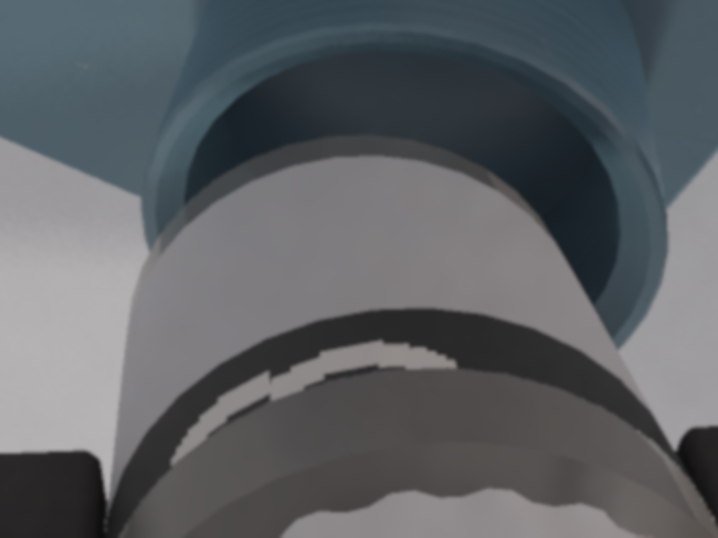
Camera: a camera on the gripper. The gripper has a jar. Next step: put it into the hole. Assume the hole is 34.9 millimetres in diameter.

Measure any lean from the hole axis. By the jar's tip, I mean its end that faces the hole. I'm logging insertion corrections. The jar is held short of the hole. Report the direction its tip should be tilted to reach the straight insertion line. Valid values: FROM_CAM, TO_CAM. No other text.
TO_CAM
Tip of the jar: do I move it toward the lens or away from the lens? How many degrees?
Toward the lens, 15°
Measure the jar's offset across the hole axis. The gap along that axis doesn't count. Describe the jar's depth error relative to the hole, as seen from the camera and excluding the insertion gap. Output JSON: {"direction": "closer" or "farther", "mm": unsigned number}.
{"direction": "farther", "mm": 2}
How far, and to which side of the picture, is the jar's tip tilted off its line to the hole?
11° to the left
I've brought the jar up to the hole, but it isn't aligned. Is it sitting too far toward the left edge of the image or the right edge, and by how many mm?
The left edge, 3 mm
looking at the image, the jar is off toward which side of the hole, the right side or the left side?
the left side
